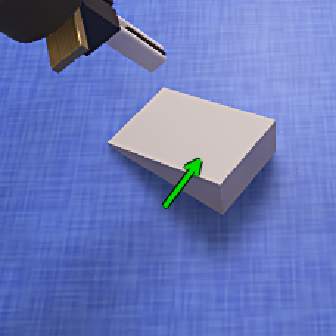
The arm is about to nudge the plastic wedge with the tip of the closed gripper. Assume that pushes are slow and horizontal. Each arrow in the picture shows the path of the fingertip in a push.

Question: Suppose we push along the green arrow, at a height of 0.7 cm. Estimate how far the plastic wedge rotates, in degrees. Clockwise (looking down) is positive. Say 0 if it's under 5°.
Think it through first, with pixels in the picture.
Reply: The push goes from (165, 205) to (198, 161).
In the picture, it goes mostly up.
The center of mass is at (206, 147).
The push's line passes through the center of mass.
Pushing up, through the center of mass, slides it with almost no turn.
Answer: 0
